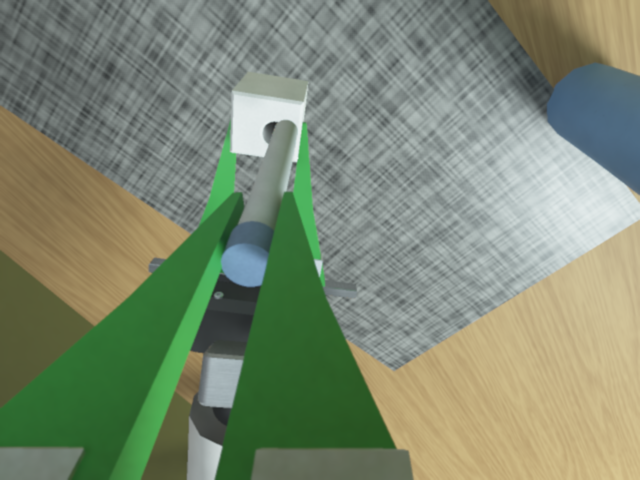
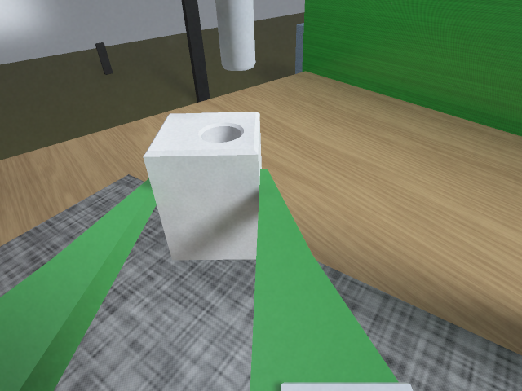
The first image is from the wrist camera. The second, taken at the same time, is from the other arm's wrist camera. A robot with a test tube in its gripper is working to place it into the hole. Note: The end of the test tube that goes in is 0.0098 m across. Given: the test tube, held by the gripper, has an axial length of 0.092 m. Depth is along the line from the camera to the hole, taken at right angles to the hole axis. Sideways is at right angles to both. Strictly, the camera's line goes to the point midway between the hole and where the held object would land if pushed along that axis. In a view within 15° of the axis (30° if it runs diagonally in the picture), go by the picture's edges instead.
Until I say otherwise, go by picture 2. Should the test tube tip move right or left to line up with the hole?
left

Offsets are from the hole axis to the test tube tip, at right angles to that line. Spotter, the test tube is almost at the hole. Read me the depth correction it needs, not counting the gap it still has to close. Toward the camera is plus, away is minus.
+7.6 mm

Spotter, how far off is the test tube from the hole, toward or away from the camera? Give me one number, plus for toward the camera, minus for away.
-7.6 mm

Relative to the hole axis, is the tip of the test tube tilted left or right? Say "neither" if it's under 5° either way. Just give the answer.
neither

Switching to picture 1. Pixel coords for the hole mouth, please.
[275, 134]

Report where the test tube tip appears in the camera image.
[286, 130]

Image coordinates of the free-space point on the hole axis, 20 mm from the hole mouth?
[269, 150]

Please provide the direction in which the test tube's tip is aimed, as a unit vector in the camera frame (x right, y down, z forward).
[0.02, -0.55, 0.84]

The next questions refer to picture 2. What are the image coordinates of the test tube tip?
[238, 66]

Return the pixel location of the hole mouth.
[221, 132]

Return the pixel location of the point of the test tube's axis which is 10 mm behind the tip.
[236, 28]

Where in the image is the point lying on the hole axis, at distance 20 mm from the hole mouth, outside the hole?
[213, 62]

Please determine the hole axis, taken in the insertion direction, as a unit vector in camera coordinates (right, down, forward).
[0.03, 0.80, 0.60]

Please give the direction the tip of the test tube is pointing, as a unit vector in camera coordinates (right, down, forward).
[0.03, 0.80, 0.60]

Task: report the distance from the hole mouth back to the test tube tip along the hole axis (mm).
16.5 mm

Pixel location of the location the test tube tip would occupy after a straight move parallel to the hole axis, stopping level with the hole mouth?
[242, 120]

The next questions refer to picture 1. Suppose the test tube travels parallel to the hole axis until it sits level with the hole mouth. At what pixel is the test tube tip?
[289, 118]

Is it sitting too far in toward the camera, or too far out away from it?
Too far in toward the camera

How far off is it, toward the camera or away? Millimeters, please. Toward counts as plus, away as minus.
+9.4 mm
